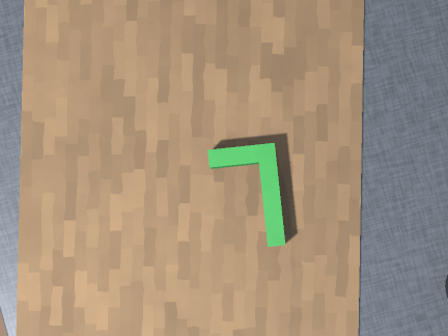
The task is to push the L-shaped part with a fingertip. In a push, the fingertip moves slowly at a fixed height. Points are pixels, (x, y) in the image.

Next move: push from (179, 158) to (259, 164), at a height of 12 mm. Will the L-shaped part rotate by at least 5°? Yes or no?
Yes
